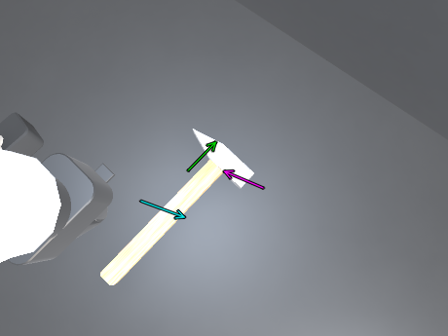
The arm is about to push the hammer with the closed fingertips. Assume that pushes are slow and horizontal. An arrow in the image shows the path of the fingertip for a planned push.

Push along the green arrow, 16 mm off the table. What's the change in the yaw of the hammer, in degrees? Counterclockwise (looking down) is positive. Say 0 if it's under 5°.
-28
